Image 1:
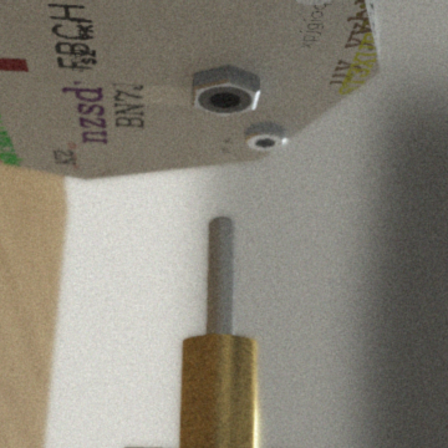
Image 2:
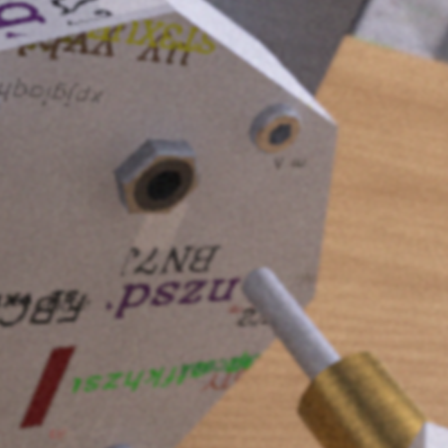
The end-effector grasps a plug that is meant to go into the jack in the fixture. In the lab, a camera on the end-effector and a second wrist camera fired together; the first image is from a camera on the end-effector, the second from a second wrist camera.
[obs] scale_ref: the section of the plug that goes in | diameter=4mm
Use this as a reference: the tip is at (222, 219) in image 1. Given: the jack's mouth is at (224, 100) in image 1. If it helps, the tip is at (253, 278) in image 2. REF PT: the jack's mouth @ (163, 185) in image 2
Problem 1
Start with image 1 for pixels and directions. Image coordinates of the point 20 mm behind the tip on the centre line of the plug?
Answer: (219, 356)
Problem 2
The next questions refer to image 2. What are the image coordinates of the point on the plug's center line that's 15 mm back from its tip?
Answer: (324, 368)
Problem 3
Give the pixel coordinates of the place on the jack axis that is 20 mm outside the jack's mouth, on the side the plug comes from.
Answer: (247, 293)
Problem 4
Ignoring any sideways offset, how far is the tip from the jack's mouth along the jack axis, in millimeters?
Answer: 17.7 mm
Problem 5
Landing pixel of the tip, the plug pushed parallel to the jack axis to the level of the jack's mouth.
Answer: (180, 184)
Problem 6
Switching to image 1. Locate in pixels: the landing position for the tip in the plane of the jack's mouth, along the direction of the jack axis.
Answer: (224, 107)
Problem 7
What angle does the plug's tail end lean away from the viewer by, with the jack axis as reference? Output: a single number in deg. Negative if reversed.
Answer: 0
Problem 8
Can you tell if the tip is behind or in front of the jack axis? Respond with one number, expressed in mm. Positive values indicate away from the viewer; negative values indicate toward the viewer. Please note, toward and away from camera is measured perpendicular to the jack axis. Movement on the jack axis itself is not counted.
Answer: 2.3
